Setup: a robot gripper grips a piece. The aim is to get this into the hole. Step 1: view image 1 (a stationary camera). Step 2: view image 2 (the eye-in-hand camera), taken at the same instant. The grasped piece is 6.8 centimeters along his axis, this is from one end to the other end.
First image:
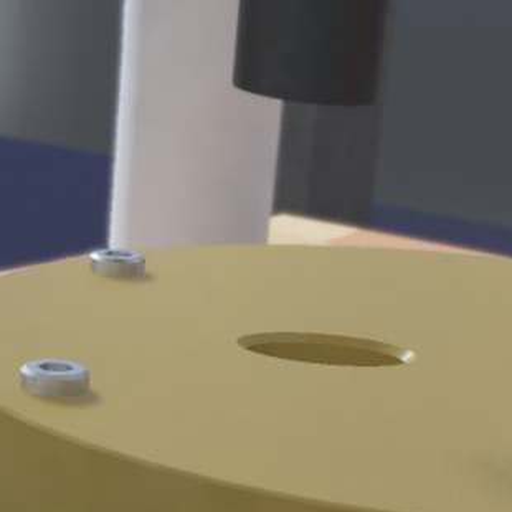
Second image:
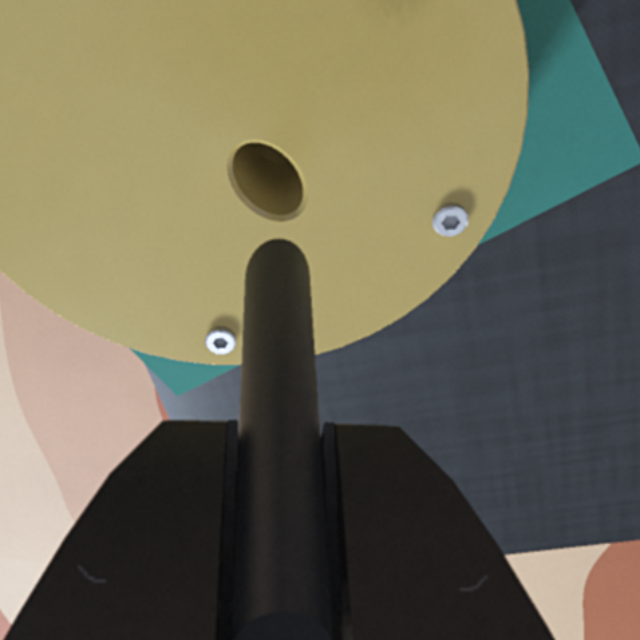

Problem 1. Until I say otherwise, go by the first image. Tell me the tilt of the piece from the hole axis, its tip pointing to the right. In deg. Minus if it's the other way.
0
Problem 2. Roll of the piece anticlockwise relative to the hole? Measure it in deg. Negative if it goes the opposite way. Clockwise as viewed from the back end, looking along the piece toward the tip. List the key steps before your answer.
Across its tip, its midline runs from [241, 79] to [370, 104]
Matched to the hole, that would run from [222, 86] to [386, 96]
So it's rolled about 37° clockwise
=> -37
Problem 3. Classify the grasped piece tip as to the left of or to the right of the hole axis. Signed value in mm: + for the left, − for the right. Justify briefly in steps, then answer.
Tip at [304, 91], hole at [325, 348]
Gap along the axis ≈ 24.6 mm
Pushed straight in, it lands at [277, 344]
Its miss has a component of 48.8 px to the left
Scale that way ≈ 10.24 px/mm
Offset = 48.8 / 10.24 = 4.8 mm
=> +4.8
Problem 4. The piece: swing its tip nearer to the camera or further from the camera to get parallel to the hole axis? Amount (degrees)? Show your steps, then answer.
If it were straight, the piece would be seen about 83° from end-on
It's seen about 80° from end-on
Its back end leans 83 - 80 = 3° nearer to the camera, so its tip points further from the camera
=> 3° nearer
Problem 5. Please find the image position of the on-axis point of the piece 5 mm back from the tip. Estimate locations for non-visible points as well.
[309, 37]
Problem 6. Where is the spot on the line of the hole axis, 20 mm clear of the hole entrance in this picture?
[349, 144]
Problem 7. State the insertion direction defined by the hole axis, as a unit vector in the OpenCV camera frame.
[-0.04, 0.93, 0.37]
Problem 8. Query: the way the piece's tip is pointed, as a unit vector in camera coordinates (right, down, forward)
[-0.02, 0.91, 0.42]
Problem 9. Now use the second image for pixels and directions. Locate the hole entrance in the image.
[267, 182]
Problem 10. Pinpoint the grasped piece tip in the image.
[277, 280]
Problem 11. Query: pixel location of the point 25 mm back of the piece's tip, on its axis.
[278, 381]
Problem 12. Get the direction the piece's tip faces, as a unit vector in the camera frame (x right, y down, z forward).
[0.01, -0.63, 0.77]
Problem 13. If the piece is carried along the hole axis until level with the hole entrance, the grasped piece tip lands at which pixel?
[283, 201]
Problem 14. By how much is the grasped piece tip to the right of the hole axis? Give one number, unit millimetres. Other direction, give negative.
+3.1
